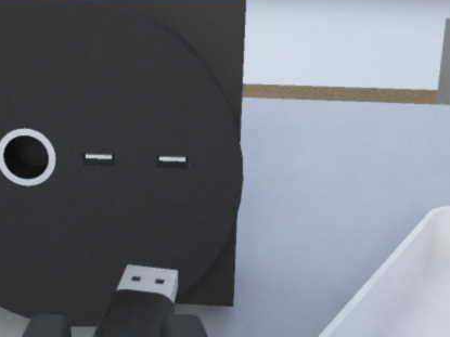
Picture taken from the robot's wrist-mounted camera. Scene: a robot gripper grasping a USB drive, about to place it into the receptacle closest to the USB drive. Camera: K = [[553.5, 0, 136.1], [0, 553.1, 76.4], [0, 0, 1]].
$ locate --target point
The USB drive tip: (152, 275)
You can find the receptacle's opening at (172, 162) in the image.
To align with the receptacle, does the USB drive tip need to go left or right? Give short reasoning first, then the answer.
Tip at (152, 275), receptacle at (172, 162)
Gap along the axis ≈ 75.2 mm
Pushed straight in, it lands at (165, 161)
Its miss has a component of 7.1 px left
Scale that way ≈ 2.75 px/mm
Offset = 7.1 / 2.75 = 2.6 mm
Answer: right
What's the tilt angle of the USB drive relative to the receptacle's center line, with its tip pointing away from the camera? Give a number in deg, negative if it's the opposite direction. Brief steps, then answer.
If it were straight, the USB drive would be seen about 32° from end-on
It's seen about 32° from end-on
Its tail end leans 32 - 32 = 0°
Answer: 0
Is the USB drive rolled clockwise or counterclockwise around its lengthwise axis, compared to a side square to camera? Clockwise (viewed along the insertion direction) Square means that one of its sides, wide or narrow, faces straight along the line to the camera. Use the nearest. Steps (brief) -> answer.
Across its tip, its midline runs from (127, 272) to (178, 278)
Square to the camera, that would run from (128, 266) to (176, 285)
So it's rolled about 16° counterclockwise
Answer: counterclockwise
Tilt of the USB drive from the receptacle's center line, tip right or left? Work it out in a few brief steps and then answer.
Tip at (152, 275)
20 mm back along its center line: (134, 329)
If it were straight, that would be at (146, 331)
The difference has a component of 11.9 px left
At about 5.08 px/mm, that's 11.9 / 5.08 = 2.3 mm
Its tail end leans asin(2.3 / 20) = 7° that way, so its tip points right
Answer: right
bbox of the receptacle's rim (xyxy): [155, 155, 189, 169]
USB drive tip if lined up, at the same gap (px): (163, 276)
